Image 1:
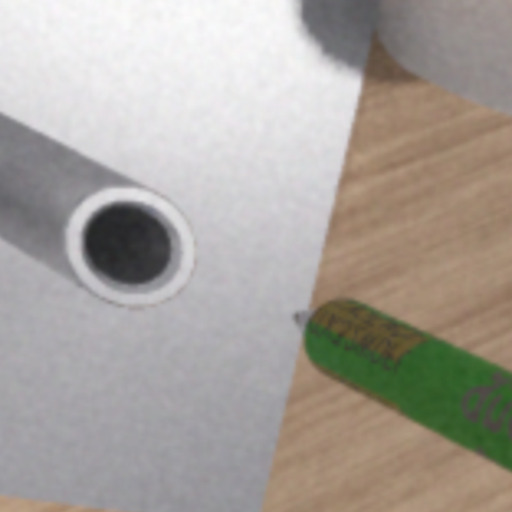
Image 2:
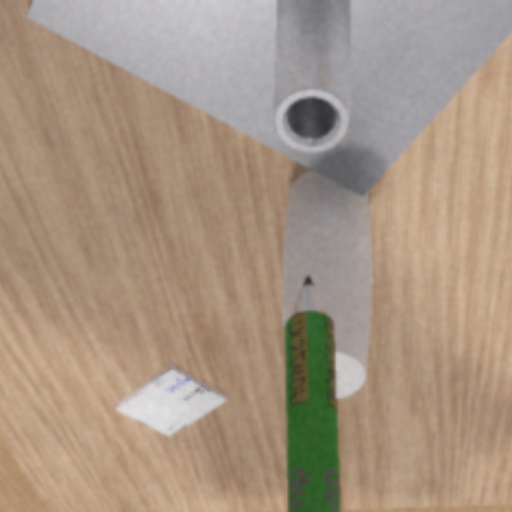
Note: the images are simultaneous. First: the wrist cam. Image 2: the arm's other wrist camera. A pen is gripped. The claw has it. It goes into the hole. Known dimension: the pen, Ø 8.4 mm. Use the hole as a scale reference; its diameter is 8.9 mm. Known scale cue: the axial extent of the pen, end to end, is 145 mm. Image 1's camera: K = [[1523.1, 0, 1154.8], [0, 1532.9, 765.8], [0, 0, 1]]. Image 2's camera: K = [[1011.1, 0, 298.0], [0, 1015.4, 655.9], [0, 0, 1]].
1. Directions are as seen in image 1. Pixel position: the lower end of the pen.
(297, 316)
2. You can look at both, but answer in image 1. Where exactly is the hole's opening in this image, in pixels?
(132, 247)
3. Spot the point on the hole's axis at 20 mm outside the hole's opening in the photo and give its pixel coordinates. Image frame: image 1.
(213, 293)
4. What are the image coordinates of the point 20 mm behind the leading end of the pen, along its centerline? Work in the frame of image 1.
(394, 364)
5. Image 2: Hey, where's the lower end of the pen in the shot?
(308, 277)
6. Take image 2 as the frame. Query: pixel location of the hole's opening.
(311, 122)
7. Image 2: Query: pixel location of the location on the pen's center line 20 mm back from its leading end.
(310, 375)
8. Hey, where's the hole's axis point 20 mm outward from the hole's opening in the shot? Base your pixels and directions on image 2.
(310, 208)
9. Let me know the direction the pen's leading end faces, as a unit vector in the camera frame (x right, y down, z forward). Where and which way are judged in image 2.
[-0.02, -0.93, 0.36]
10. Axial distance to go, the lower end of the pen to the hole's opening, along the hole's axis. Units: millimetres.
32.3 mm
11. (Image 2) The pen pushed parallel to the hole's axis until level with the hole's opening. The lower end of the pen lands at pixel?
(310, 136)
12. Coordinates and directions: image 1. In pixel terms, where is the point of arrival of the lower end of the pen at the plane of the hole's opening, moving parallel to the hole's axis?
(160, 241)
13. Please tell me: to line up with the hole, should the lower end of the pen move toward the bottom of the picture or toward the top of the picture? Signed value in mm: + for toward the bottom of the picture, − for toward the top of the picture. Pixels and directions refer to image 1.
2.1
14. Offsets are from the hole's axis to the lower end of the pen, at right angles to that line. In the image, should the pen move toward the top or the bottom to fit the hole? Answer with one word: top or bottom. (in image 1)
bottom
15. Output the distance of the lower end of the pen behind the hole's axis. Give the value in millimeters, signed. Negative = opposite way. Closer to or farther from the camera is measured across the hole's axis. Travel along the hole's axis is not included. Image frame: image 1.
2.1
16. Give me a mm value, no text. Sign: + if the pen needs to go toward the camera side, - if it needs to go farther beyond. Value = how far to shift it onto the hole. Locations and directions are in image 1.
2.1
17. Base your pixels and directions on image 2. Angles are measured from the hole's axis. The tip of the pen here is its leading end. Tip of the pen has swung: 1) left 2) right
1
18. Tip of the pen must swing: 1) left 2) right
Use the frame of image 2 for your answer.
2
